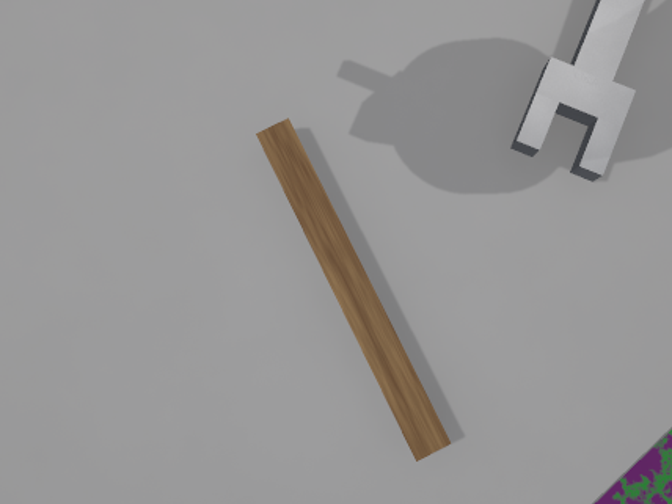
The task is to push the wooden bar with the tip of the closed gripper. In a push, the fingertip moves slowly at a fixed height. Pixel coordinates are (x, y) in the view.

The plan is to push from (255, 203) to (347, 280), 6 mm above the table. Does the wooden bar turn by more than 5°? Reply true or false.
true
